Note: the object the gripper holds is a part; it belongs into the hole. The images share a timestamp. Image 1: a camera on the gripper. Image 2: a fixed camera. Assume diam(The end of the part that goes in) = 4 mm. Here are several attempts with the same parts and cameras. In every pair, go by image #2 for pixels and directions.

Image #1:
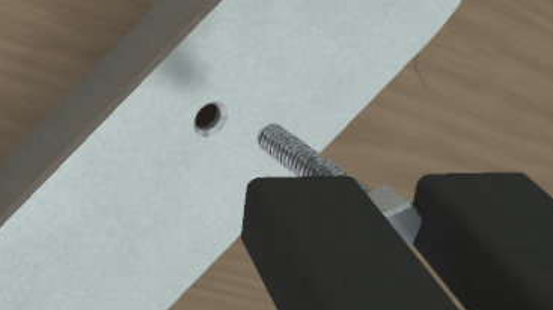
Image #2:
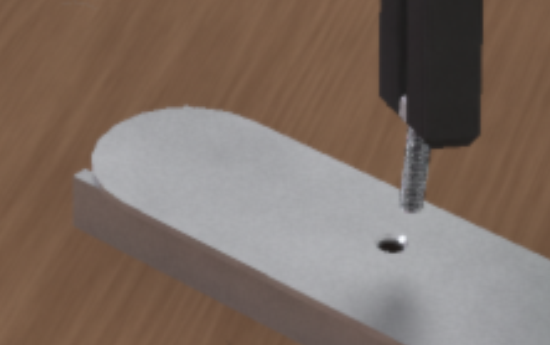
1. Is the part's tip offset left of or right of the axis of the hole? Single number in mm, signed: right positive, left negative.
2.4
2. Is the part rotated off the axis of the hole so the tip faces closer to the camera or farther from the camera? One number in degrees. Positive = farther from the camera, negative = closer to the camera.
0
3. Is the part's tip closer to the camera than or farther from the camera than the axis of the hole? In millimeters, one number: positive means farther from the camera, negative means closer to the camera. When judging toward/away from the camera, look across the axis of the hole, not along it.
-1.8
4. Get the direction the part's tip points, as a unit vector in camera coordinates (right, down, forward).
[0.02, 0.74, 0.67]

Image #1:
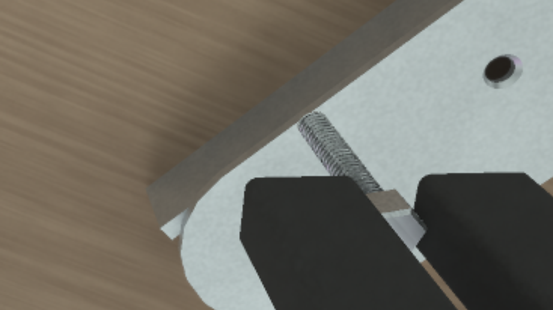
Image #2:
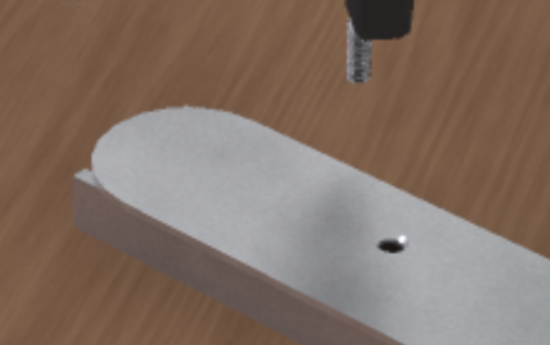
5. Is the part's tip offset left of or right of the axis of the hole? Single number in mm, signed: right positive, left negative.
-8.4
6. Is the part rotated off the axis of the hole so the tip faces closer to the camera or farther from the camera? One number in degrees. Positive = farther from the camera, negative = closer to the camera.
2
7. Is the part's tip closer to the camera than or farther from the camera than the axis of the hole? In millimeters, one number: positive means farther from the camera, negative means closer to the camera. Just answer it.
30.7
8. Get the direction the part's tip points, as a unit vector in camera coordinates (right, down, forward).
[0.08, 0.73, 0.68]

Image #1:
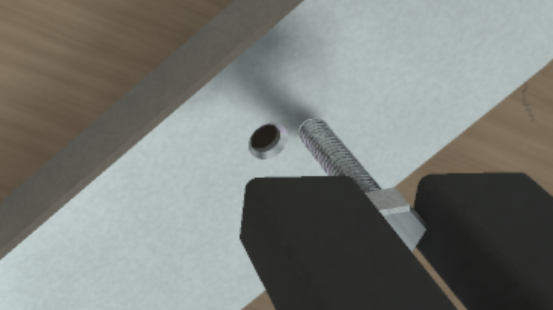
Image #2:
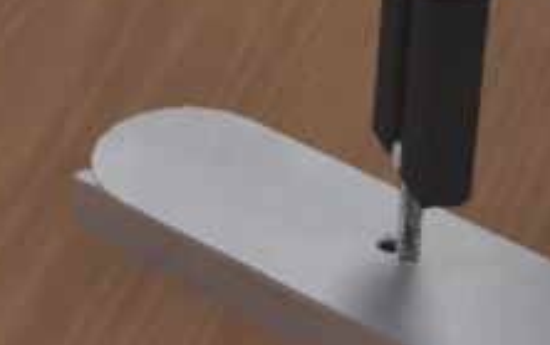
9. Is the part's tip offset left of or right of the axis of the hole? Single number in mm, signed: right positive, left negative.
2.8
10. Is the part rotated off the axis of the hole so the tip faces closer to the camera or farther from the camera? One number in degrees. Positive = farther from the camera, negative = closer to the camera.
-10
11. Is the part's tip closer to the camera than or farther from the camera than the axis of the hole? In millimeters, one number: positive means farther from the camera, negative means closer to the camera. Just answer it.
-5.2
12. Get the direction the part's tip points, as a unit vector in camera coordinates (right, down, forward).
[0.02, 0.85, 0.53]

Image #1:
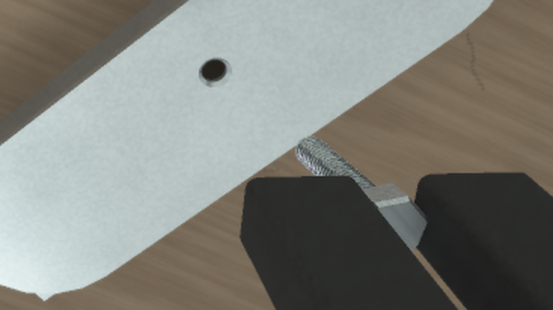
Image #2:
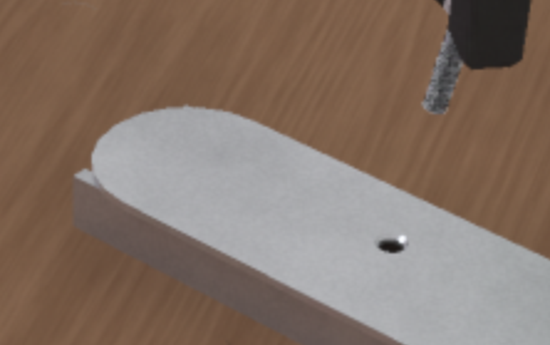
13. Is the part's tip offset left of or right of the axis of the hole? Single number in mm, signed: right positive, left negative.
4.1
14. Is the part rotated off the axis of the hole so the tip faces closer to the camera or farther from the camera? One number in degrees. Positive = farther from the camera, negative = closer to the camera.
-2
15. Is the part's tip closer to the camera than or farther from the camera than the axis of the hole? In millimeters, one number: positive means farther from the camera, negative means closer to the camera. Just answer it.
-2.3
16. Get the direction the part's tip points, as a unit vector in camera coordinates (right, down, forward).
[-0.16, 0.74, 0.66]
